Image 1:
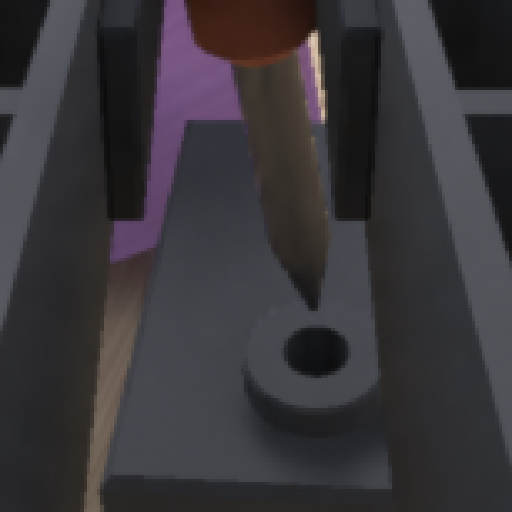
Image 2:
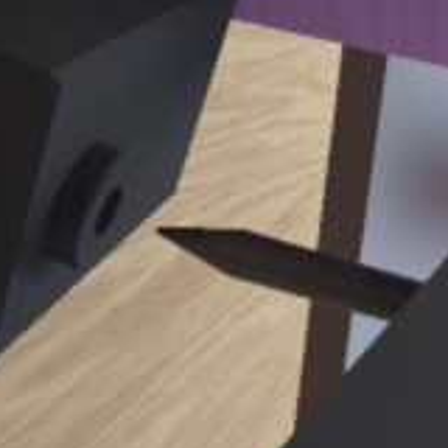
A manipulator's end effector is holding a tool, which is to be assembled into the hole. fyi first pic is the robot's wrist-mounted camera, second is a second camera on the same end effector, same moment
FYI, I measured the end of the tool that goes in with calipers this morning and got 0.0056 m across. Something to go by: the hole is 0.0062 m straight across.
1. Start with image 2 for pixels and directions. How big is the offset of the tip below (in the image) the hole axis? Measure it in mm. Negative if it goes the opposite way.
-0.2
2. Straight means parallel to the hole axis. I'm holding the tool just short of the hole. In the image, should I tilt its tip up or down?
Up
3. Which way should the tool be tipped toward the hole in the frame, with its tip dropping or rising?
rising
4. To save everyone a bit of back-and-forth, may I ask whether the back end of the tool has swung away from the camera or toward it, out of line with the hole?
Toward
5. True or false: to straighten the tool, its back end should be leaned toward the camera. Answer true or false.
false
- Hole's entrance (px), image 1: [316, 351]
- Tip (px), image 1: [313, 308]
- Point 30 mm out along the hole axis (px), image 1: [304, 87]
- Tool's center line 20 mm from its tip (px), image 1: [279, 132]
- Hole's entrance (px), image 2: [108, 211]
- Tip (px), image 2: [157, 229]
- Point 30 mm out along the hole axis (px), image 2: [374, 317]
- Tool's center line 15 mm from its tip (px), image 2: [295, 269]
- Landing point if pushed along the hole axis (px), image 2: [108, 210]
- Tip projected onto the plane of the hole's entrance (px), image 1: [315, 349]
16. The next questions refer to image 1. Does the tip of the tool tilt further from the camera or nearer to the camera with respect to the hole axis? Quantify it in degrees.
1 deg nearer
